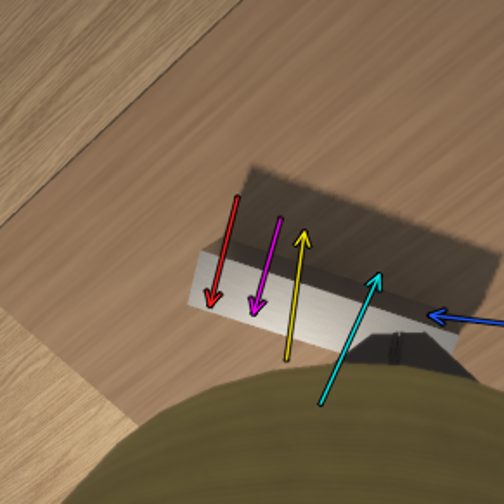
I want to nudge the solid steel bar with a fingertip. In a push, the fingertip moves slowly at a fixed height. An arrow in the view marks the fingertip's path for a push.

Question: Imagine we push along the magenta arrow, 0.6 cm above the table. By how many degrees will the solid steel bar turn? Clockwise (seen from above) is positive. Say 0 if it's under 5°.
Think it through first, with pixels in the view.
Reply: The push goes from (280, 218) to (253, 313).
In the view, it goes mostly down.
The center of mass is at (330, 310). Projected to the push's height, it's at (332, 305).
The push's line passes left of the center of mass.
Pushing down, left of the center of mass, turns it counterclockwise.
Answer: -31
